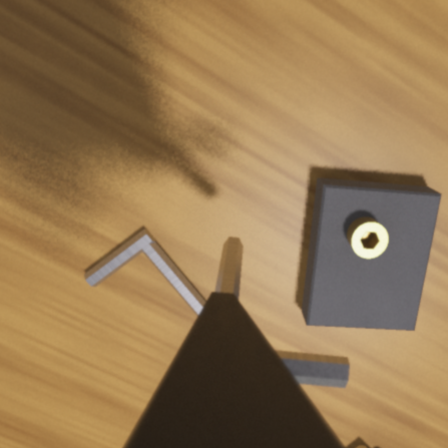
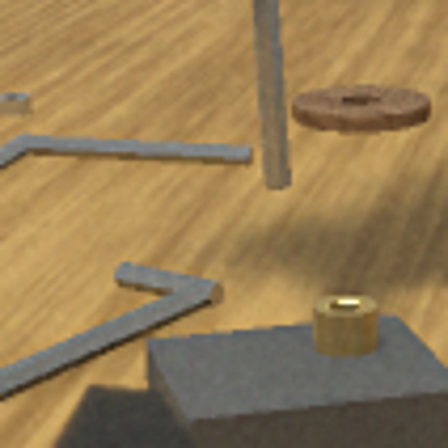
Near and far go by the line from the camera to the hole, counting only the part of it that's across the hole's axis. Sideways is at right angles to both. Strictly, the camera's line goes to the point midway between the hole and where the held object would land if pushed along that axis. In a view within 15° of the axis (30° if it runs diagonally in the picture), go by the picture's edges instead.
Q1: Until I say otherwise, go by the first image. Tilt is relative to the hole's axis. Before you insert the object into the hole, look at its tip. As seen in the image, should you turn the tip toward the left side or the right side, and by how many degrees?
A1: The left side, 4.1 degrees
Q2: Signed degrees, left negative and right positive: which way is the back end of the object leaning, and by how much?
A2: -4.1°
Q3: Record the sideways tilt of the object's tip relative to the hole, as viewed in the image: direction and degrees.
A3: Right, 4.1°
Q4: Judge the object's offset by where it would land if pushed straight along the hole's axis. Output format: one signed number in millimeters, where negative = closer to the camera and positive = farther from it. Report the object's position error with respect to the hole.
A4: -21.1
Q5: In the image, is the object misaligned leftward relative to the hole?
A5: Yes
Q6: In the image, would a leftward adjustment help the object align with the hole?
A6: No
